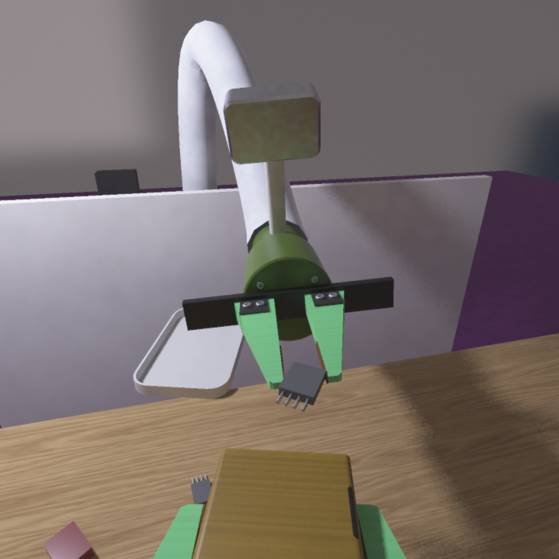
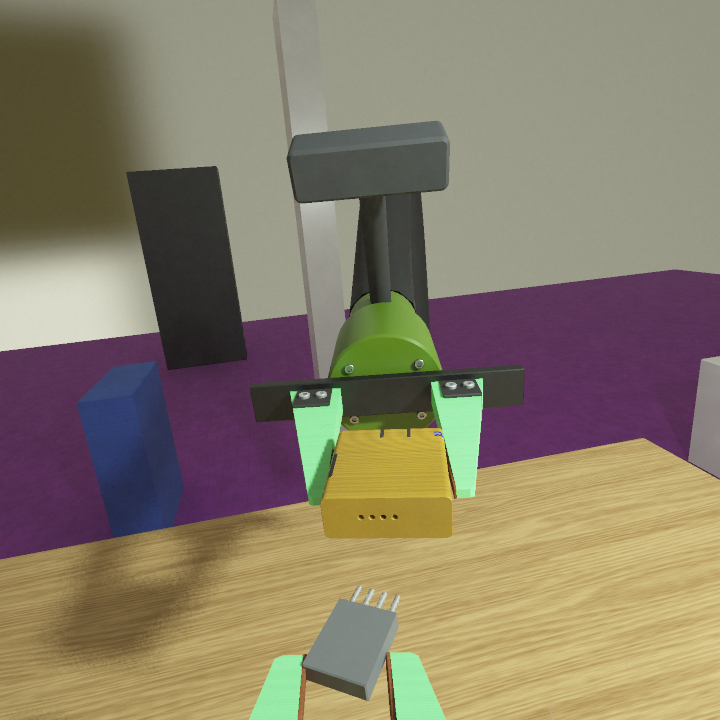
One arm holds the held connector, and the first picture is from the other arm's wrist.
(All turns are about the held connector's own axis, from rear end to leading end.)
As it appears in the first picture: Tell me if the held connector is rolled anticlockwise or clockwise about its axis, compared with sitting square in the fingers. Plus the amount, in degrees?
8° clockwise

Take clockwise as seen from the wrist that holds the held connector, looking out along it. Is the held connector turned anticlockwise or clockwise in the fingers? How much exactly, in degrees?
8° anticlockwise

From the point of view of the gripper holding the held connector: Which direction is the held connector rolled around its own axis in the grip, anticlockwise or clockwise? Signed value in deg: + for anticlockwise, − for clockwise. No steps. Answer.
8

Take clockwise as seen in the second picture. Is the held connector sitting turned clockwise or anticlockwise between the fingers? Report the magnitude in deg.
8° anticlockwise
